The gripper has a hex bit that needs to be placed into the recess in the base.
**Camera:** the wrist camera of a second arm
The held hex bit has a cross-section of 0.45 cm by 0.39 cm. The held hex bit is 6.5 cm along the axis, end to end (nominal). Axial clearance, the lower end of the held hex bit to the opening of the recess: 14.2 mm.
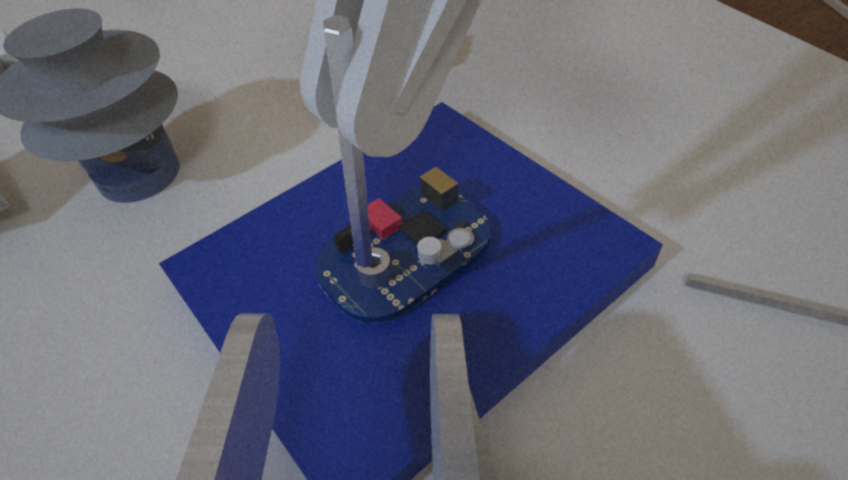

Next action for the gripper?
Tilt the hex bit's tail end 3° left and 9° away from the camera, pivoting on its lower end. Move the hex bit 2.1 mm right and 11.1 mm away from the camera. Then guide it straight in.
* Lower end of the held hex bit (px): (364,260)
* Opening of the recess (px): (372,260)
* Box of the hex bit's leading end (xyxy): [355, 253, 372, 268]
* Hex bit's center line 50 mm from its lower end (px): (346,103)
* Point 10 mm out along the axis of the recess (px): (367,236)
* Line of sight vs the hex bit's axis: 31°
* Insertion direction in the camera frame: [0.07, 0.64, 0.77]
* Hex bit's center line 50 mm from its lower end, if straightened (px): (322,77)
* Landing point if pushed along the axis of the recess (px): (371,295)
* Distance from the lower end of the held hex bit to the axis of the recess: 11.3 mm
